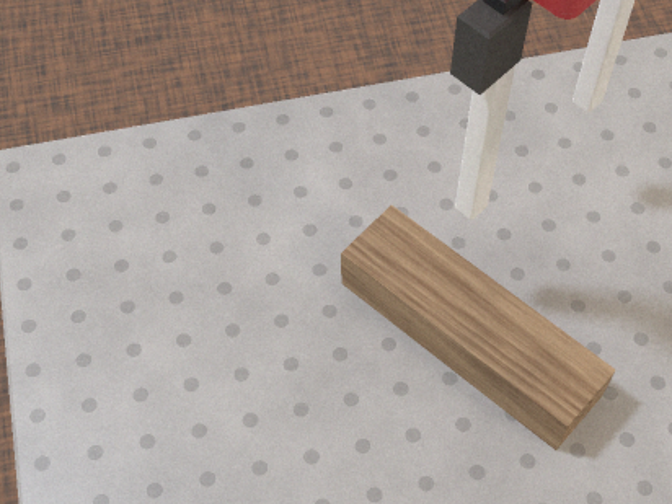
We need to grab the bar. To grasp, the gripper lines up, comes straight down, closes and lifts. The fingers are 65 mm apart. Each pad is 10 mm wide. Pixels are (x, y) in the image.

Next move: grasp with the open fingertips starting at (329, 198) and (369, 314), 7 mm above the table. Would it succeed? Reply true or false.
false
